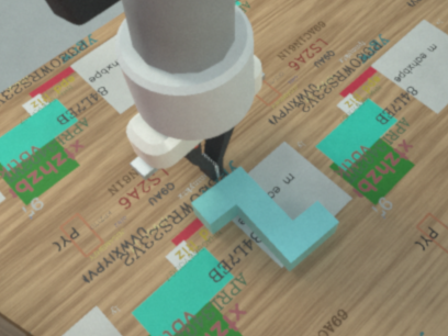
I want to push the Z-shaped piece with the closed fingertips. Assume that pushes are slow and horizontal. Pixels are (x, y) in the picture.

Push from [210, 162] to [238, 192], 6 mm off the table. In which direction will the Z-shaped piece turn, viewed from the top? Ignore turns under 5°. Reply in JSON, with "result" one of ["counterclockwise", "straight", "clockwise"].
{"result": "straight"}
